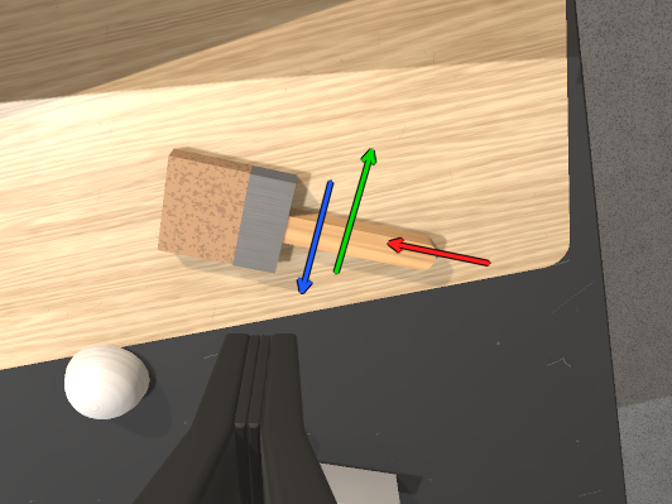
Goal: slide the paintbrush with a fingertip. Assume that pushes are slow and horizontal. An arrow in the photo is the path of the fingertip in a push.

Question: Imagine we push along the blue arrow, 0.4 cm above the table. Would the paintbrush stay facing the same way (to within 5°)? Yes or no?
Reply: No
